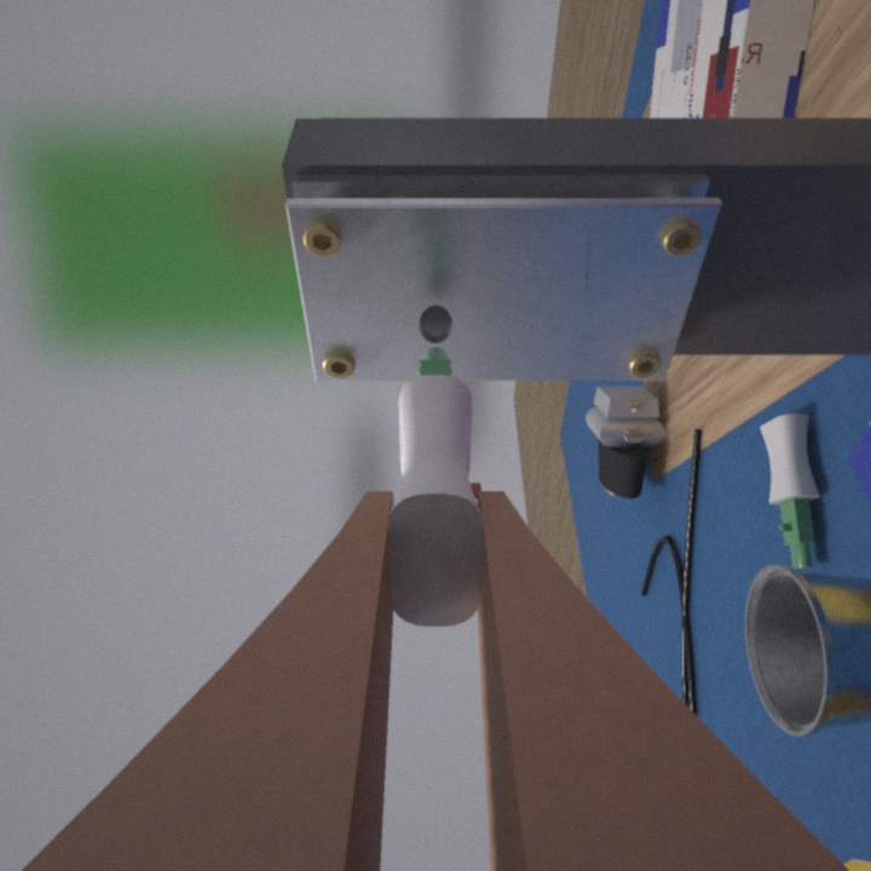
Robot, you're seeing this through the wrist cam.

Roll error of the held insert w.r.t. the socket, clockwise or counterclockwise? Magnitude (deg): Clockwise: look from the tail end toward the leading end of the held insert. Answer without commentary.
0°
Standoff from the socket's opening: 11.6 mm
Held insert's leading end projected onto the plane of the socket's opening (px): (435, 325)
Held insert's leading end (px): (435, 366)
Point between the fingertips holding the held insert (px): (435, 524)

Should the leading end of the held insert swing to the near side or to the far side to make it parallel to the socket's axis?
Near side
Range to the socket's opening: 13.3 cm
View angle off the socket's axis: 38°
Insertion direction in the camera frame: [0.00, -0.73, 0.68]
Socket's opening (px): (435, 324)
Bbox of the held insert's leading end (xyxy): [421, 346, 449, 386]
